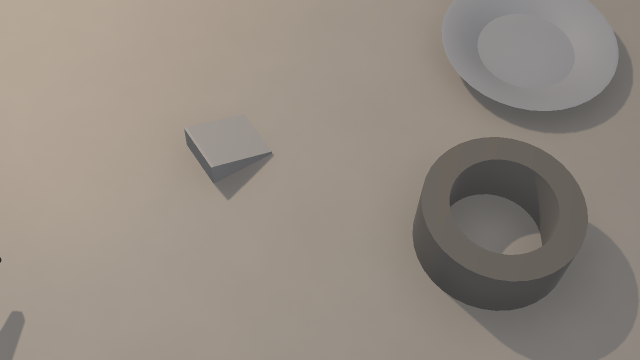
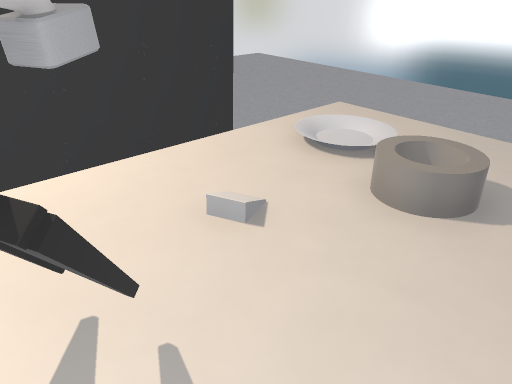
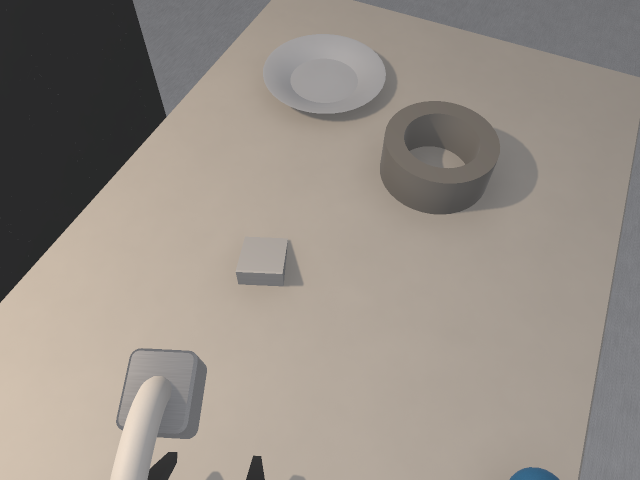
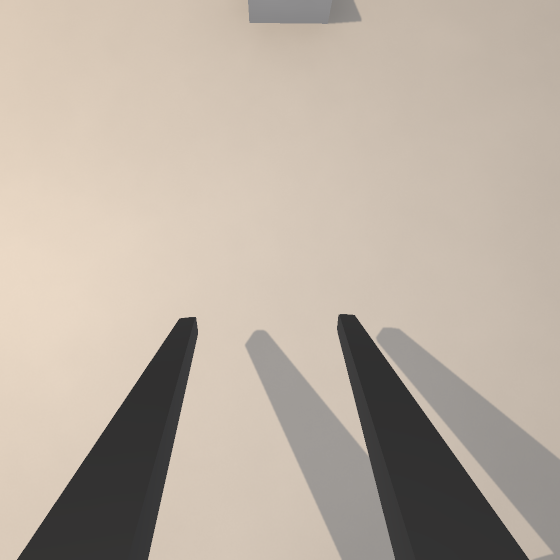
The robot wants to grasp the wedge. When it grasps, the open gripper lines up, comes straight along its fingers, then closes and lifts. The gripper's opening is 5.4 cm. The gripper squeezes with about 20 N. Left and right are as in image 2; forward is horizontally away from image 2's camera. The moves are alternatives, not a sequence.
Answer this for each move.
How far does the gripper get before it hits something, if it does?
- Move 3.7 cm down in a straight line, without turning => About 2.9 cm
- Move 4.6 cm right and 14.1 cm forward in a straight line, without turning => All the way
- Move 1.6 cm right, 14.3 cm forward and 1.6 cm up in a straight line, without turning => All the way
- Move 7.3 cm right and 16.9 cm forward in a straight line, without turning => All the way
